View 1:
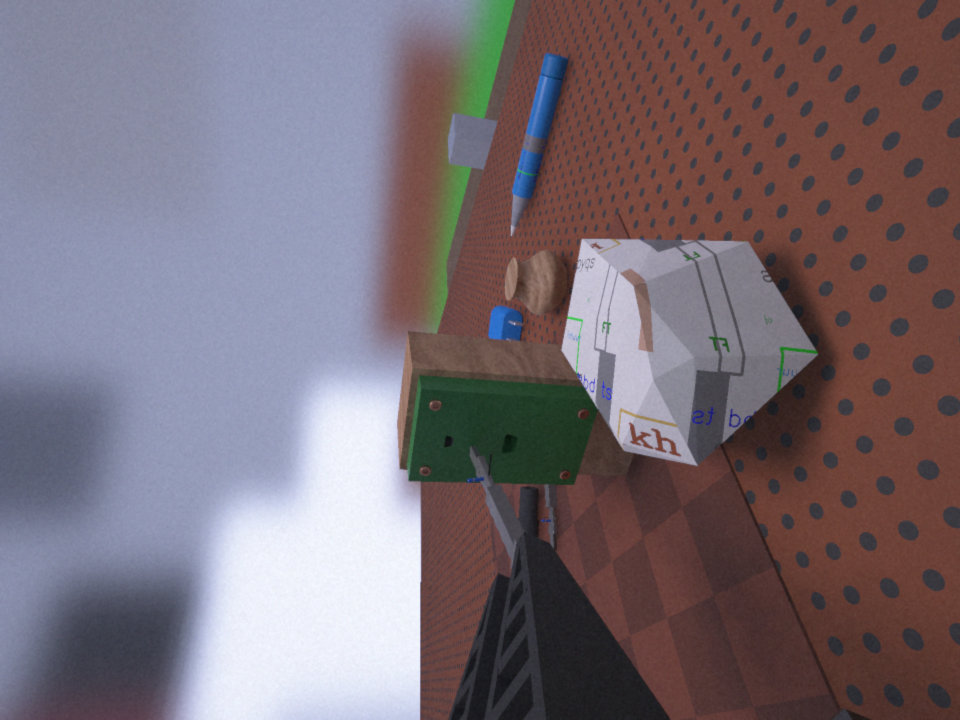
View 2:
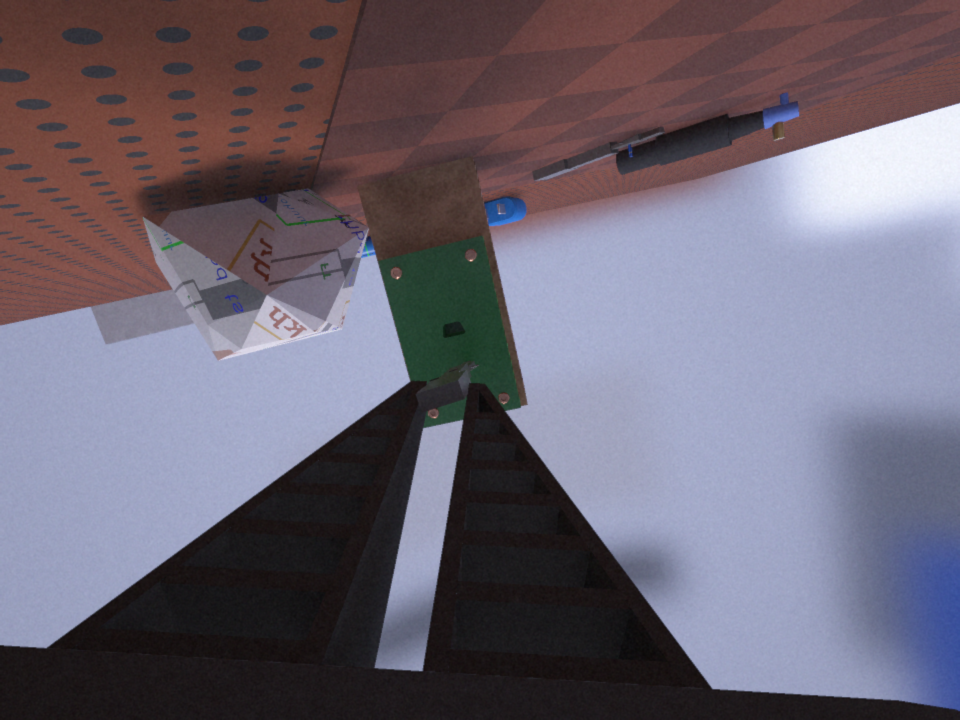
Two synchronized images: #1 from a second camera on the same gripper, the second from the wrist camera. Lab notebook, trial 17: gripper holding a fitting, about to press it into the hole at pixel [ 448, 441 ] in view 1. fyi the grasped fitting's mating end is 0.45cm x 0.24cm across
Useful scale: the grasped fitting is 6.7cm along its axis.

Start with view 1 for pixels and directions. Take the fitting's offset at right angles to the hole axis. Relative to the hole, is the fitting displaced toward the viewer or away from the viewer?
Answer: Away from the viewer
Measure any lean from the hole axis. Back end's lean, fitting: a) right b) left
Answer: a
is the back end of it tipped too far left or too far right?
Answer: right
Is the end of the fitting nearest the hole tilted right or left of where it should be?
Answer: left
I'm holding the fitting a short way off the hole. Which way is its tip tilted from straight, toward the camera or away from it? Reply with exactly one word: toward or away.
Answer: toward
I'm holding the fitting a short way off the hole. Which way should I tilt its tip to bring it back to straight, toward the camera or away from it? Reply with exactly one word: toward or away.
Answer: away
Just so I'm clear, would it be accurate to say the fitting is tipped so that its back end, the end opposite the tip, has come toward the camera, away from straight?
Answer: No
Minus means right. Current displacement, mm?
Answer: -7.6 mm
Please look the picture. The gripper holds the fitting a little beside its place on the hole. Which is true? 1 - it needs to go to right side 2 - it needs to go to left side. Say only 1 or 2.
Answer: 2
